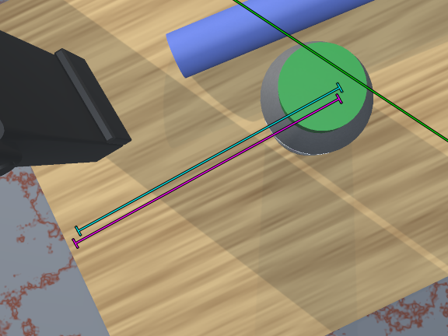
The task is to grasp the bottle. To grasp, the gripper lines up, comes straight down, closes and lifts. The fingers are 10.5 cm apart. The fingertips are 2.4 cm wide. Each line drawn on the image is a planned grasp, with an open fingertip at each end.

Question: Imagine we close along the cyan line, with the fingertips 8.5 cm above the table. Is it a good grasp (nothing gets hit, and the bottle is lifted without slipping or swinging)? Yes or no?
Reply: No
